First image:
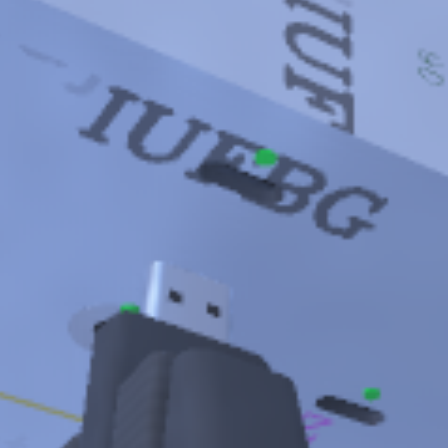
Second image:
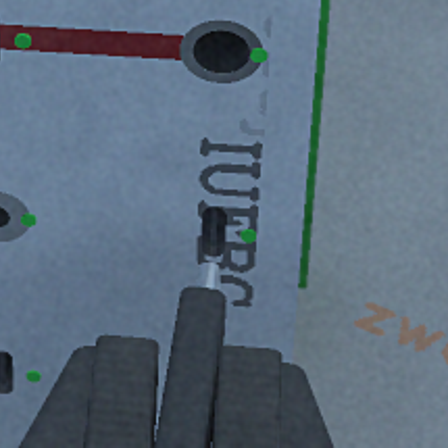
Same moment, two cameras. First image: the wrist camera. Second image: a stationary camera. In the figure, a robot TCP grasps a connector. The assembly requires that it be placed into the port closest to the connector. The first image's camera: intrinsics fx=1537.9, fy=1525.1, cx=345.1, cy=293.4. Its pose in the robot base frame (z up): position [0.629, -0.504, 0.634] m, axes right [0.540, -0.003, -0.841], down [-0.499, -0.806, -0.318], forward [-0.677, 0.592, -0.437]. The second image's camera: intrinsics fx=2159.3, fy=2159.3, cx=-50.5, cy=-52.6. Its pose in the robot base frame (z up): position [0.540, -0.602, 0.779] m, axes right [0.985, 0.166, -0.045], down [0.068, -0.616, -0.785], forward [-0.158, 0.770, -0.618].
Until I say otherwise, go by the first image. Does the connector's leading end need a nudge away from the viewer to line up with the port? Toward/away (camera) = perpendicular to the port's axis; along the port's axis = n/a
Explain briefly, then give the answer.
The first image: tip at [190, 278], port at [242, 182]
The second image: tip at [209, 284], port at [213, 232]
Let g be the gap along the axis, d the offset away from the first image's camera, and s the offset to the right in the first image
s ≈ -4.2 mm
In the first image it looks 8.5 mm out along the axis: 0.75 g + 0.66 d + 0.01 s = 8.5
In the second image it looks -0.1 mm across the axis (right is positive): -0.88 d + 0.47 s = -0.1
Solving: g = 13.3 mm, d = -2.1 mm
Answer: Yes
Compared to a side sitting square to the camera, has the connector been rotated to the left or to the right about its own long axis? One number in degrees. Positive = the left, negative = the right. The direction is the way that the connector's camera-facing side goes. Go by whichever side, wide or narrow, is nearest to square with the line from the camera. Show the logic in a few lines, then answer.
Across its tip, its midline runs from [148, 263] to [231, 293]
Square to the camera, that would run from [143, 274] to [237, 283]
So it's rolled about 25° to the right
Answer: -25
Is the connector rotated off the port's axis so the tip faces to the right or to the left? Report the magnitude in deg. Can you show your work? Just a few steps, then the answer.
Tip at [190, 278]
10 mm back along its center line: [181, 376]
If it were straight, that would be at [185, 373]
The difference has a component of 3.8 px to the left
At about 12.13 px/mm, that's 3.8 / 12.13 = 0.3 mm
Its rear end leans asin(0.3 / 10) = 2° that way, so its tip points to the right
Answer: Right, 2°
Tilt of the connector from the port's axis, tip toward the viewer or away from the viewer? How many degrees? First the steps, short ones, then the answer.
If it were straight, the connector would be seen about 52° from end-on
It's seen about 56° from end-on
Its rear end leans 56 - 52 = 4° away from the viewer, so its tip points toward the viewer
Answer: Toward, 4°
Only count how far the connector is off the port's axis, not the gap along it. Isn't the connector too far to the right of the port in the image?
No
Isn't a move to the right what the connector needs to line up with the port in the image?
Yes
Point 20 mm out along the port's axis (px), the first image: [236, 357]
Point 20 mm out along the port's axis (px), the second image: [205, 353]
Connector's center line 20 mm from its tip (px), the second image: [188, 415]
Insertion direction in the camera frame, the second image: [0.14, -0.62, 0.77]
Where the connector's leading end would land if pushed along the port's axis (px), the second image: [214, 205]
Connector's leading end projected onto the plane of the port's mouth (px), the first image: [197, 165]
